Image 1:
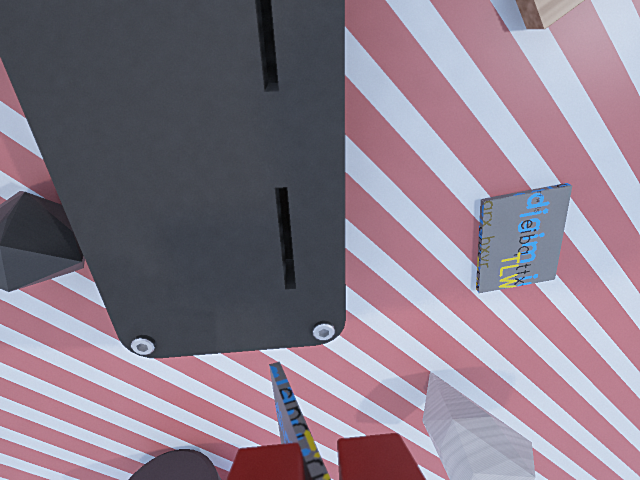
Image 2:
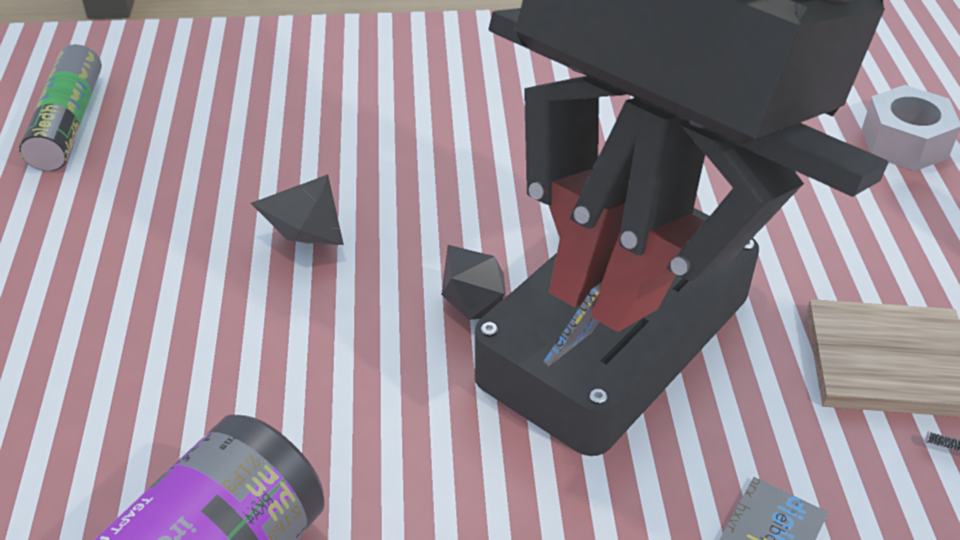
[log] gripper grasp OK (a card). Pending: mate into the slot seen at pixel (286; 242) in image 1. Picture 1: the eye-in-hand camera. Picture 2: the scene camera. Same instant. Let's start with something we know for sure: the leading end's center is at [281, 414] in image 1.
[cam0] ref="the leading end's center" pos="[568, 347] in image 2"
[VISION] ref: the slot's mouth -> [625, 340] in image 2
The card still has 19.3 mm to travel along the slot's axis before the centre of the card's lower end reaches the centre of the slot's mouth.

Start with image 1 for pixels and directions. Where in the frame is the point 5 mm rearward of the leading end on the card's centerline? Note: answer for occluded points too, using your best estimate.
[288, 431]
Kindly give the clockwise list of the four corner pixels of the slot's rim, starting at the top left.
[274, 187], [287, 186], [296, 288], [285, 289]
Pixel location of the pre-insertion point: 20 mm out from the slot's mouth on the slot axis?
[285, 303]
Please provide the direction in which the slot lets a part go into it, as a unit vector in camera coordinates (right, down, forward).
[-0.07, -0.49, 0.87]
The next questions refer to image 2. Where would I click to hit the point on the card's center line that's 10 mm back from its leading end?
[582, 325]
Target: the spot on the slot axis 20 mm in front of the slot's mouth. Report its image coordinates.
[631, 297]
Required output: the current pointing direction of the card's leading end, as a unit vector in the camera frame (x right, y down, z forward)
[-0.38, 0.67, 0.64]
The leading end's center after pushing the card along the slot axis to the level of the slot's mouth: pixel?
[563, 389]
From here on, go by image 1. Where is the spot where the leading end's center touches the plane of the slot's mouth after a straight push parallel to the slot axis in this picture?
[283, 343]
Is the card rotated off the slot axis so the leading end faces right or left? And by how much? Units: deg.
Left, 14°
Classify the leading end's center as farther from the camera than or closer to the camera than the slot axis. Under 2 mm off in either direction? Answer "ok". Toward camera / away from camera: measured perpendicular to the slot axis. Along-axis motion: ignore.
Farther
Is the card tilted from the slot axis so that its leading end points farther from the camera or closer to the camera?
Farther
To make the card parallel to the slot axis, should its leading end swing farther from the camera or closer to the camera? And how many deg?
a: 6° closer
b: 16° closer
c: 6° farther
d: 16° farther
b
